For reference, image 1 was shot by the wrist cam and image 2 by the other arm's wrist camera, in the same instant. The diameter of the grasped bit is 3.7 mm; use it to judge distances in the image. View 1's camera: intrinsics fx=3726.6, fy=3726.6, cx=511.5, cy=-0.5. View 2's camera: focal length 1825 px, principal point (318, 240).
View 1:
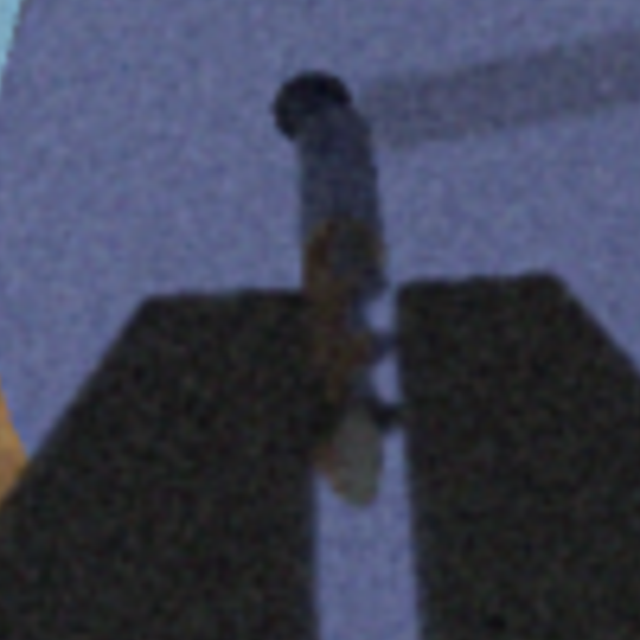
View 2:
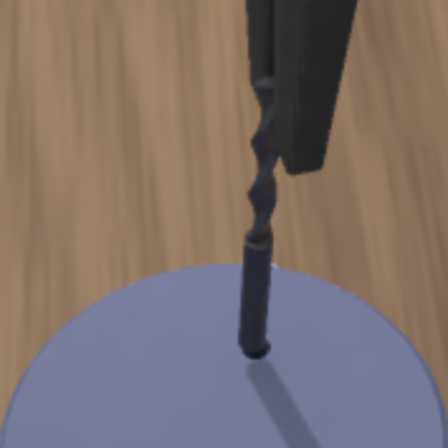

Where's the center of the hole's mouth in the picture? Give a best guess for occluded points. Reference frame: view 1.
(313, 109)
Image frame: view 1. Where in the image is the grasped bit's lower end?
(333, 140)
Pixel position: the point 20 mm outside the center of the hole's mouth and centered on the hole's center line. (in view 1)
(317, 245)
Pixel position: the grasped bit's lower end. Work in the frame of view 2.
(251, 342)
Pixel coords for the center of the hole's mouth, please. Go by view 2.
(255, 347)
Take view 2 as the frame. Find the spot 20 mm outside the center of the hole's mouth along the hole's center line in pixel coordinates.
(249, 256)
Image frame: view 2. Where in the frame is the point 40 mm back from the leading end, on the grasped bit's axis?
(265, 141)
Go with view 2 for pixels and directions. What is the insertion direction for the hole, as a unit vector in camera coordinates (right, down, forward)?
[0.01, 0.62, 0.79]
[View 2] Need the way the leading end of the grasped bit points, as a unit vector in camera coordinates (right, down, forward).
[-0.07, 0.63, 0.77]
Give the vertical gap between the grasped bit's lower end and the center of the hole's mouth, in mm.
2.7 mm
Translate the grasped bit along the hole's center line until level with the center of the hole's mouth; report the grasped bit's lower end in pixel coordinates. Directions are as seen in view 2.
(252, 354)
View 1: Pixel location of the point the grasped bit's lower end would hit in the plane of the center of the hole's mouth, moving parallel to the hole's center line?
(333, 123)
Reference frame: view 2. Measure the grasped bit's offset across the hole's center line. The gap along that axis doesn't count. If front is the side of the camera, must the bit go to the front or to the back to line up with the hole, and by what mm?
To the back, 1.1 mm.
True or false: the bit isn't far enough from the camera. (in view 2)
True
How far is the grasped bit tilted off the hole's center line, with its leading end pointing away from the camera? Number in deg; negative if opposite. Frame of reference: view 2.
-1
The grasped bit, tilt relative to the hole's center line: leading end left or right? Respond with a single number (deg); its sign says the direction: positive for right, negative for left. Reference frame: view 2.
-5
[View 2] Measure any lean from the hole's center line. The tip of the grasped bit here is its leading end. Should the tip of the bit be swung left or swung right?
It should be swung right.
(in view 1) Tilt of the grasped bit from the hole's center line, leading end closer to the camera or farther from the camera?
farther
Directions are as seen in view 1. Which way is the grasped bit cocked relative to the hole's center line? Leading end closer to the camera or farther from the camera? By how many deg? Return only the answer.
farther, 5°
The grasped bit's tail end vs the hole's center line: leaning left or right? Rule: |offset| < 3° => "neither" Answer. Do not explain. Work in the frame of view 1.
neither
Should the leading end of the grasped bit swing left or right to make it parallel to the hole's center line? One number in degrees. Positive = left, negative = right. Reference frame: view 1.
0
